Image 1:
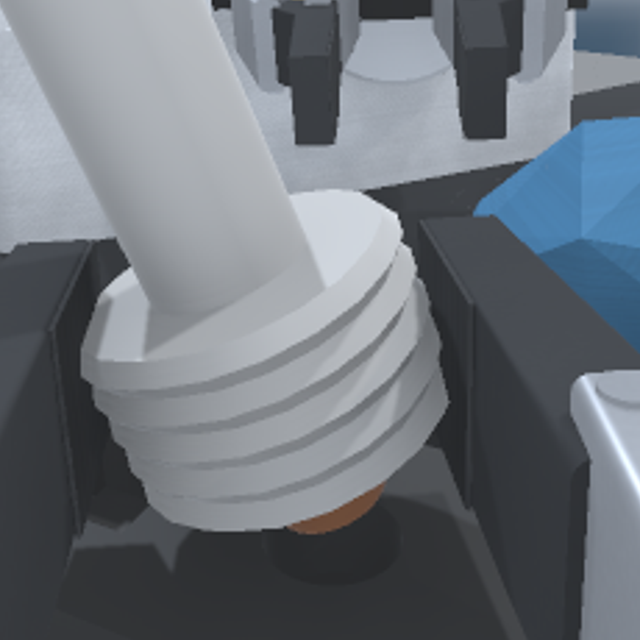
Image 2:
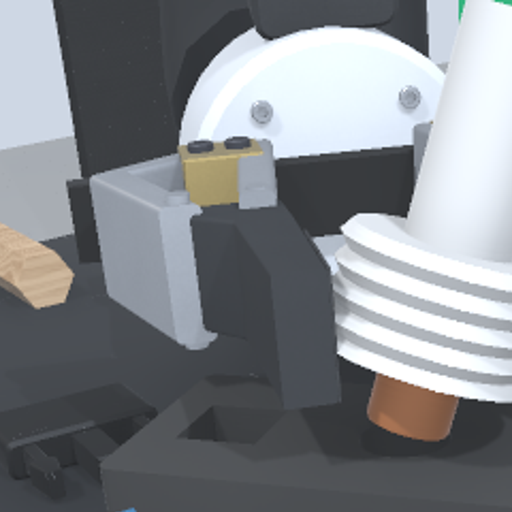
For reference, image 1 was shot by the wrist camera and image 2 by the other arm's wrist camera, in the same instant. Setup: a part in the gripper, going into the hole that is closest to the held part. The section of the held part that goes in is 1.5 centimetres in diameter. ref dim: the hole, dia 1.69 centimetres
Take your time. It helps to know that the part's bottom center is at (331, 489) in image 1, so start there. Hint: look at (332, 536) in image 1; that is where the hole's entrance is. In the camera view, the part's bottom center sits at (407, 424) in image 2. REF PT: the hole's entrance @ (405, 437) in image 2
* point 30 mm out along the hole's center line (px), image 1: (323, 307)
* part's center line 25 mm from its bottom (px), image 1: (252, 321)
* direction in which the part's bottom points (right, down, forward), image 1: [0.38, 0.87, 0.32]
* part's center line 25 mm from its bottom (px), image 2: (446, 287)
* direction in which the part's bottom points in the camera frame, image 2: [-0.26, 0.90, 0.34]
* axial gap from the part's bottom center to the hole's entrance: 4.0 mm
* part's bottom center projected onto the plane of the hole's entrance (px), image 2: (408, 445)
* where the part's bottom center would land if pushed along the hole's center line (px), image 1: (332, 517)
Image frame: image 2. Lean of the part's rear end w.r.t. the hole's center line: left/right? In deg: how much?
18.5 degrees right
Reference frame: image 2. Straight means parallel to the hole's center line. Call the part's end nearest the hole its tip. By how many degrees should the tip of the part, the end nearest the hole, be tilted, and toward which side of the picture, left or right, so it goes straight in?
18.5° to the right
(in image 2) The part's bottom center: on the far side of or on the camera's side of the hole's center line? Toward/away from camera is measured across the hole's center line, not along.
camera's side
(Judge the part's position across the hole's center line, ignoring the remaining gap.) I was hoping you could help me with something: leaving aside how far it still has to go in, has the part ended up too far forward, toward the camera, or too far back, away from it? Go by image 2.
forward
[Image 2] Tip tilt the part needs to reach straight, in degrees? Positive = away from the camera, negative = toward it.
+6.1°
